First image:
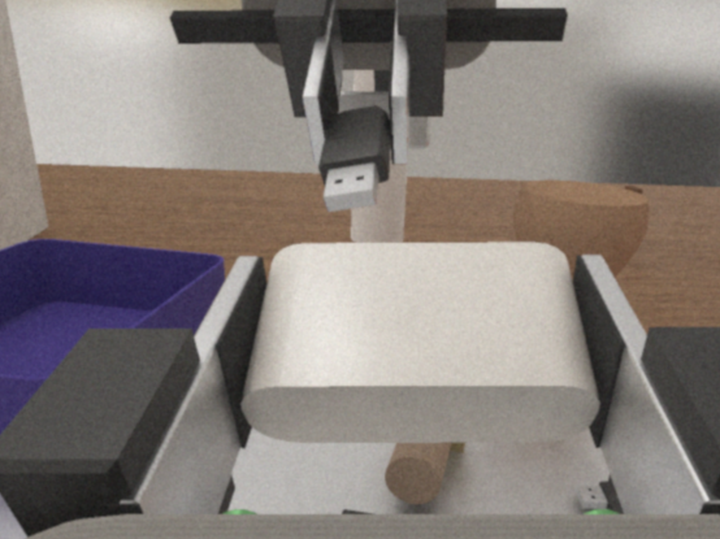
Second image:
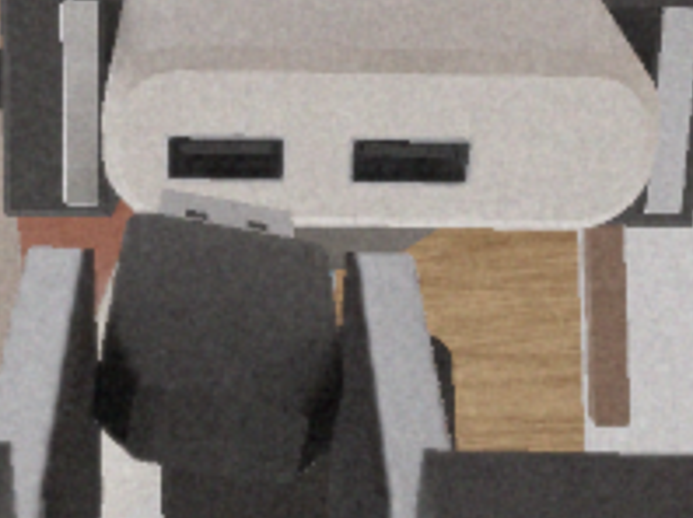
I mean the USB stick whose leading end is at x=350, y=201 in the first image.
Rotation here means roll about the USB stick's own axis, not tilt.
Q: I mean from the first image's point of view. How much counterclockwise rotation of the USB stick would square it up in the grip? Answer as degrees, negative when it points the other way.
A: -10

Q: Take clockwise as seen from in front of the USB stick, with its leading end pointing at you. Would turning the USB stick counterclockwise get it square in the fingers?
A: no

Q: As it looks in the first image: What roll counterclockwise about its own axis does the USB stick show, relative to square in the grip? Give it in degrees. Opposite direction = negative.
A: 10

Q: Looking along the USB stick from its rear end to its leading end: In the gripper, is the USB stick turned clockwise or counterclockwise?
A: clockwise

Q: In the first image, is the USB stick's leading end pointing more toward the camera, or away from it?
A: toward
